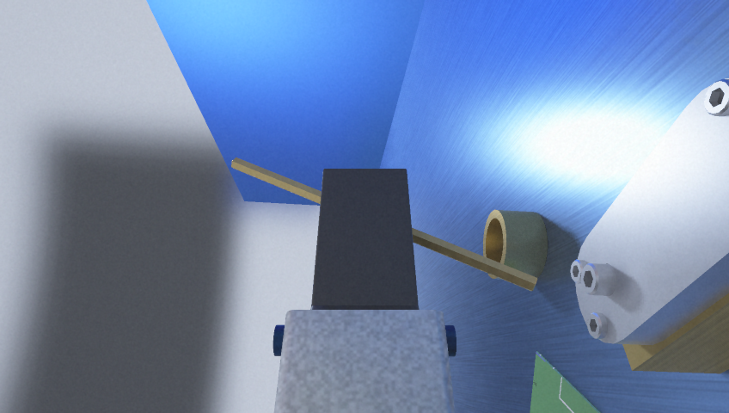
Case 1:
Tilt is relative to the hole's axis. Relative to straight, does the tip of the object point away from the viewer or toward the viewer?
toward
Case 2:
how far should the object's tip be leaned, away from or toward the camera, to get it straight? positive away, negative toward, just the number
+22°
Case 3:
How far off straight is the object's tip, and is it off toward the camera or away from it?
22°, toward the camera
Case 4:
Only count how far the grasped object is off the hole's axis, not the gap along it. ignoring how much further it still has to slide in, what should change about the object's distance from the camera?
make it closer
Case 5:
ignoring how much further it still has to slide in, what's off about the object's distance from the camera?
it's too far
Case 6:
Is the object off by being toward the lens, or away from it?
Away from the lens, 2.6 mm.
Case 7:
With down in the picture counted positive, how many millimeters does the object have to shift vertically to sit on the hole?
-1.7 mm
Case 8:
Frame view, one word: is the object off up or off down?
down
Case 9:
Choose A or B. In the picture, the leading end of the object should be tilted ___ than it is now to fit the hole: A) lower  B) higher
B
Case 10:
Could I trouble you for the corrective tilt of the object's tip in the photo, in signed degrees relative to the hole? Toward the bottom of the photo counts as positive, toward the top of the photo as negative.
-21°
